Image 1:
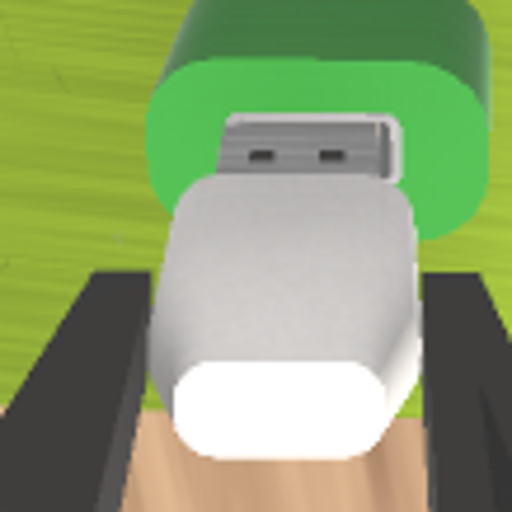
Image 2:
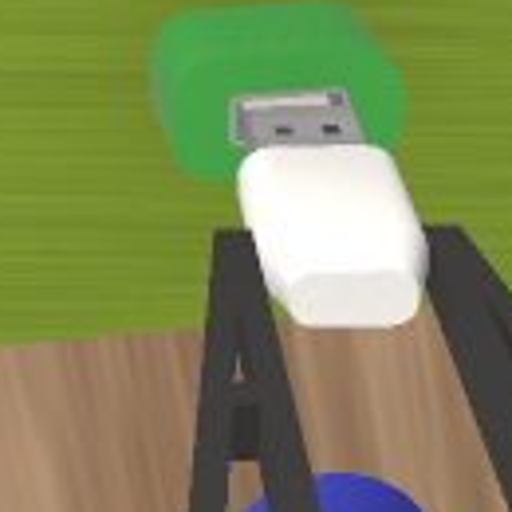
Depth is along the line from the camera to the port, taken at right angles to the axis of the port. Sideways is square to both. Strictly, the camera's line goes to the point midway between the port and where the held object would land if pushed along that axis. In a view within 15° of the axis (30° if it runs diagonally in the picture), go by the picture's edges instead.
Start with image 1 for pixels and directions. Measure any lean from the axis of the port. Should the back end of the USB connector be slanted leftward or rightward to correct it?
It should be slanted leftward.
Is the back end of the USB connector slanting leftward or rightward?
It slants rightward.
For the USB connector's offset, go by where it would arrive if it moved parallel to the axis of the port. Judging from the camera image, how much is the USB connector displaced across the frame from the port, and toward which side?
1 mm toward the left
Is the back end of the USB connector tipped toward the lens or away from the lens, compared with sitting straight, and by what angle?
Toward the lens, 5°
